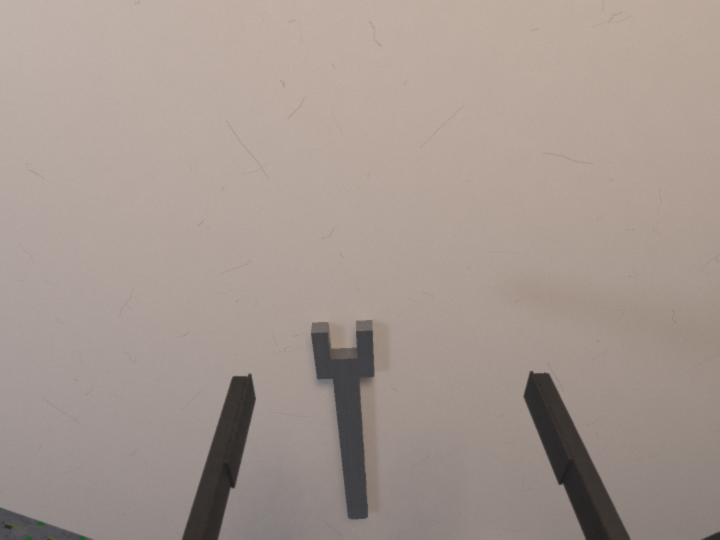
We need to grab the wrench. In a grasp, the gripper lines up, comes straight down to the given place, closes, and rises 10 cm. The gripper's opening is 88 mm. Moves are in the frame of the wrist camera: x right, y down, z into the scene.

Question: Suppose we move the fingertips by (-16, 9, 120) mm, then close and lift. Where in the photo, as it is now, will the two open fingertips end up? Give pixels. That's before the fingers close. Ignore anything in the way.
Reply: (273, 349) and (424, 347)

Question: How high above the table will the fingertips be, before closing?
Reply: 3 mm

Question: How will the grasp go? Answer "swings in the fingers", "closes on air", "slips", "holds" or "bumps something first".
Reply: holds

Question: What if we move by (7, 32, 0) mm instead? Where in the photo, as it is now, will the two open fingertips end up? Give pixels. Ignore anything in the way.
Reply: (274, 486) and (546, 483)

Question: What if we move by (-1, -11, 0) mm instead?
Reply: (250, 353) and (522, 350)

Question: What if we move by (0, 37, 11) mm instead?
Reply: (261, 485) and (514, 483)

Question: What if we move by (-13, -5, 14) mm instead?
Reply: (225, 362) and (475, 360)
